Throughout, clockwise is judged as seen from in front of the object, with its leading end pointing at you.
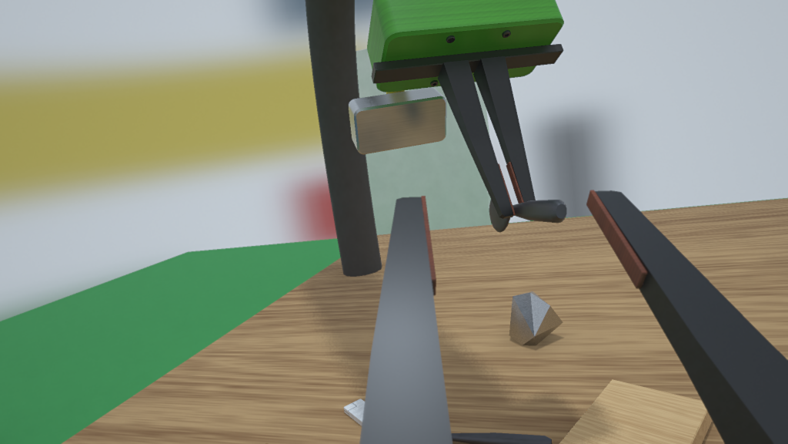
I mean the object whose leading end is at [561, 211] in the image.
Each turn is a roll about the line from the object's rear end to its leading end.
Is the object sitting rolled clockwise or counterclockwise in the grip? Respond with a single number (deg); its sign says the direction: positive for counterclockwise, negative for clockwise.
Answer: -10
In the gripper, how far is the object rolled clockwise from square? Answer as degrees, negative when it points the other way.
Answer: 10
